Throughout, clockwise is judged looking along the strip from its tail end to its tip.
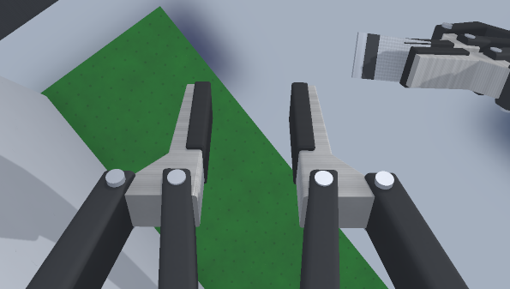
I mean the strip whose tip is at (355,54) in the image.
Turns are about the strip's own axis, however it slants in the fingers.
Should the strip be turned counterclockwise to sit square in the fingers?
Yes
